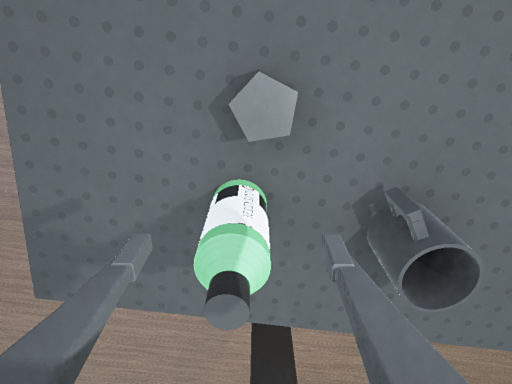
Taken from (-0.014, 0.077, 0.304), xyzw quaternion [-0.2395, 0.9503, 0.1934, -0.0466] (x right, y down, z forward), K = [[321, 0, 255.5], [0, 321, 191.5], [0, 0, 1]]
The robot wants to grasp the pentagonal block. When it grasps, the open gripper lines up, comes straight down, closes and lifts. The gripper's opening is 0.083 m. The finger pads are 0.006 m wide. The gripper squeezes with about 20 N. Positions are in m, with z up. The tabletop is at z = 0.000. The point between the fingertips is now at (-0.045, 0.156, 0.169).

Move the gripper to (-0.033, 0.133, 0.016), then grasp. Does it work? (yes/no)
yes
